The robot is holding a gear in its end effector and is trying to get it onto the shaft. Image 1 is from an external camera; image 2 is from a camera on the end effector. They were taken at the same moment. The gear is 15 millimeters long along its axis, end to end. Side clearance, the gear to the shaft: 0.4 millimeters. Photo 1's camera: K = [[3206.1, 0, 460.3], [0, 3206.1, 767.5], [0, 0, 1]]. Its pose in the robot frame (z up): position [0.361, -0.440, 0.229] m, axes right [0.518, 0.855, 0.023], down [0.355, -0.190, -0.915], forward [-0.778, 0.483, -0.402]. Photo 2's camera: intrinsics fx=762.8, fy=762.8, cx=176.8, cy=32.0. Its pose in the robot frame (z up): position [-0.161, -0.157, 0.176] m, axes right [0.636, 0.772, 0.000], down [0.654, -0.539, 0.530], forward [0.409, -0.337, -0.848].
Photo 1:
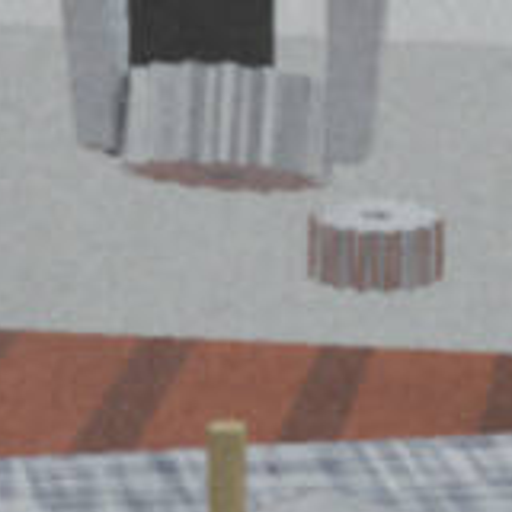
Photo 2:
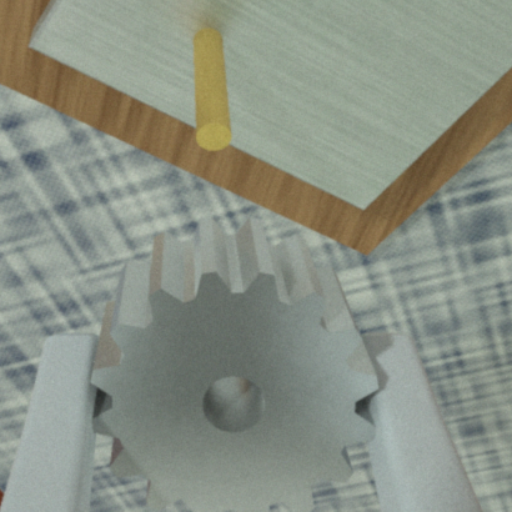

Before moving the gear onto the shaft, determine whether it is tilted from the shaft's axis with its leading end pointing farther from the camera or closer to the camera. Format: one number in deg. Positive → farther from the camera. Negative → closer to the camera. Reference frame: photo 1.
-21
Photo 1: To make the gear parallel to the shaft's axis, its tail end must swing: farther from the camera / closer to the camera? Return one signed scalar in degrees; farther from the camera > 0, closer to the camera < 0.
-21
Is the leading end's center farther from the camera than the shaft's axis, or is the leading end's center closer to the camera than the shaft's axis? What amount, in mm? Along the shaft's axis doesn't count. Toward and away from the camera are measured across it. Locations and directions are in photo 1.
0.1 mm farther
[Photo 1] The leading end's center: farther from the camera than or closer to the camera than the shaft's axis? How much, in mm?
0.1 mm farther
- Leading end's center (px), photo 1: [225, 176]
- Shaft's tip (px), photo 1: [226, 426]
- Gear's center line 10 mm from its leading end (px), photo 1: [229, 113]
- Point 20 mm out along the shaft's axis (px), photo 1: [225, 307]
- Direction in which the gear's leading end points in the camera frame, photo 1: [-0.06, 1.00, 0.04]
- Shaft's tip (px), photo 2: [213, 137]
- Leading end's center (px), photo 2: [226, 332]
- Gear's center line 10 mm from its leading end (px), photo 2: [231, 378]
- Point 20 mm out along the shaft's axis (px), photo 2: [219, 218]
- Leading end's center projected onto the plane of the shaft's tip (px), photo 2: [214, 136]
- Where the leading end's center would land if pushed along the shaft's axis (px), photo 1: [226, 426]
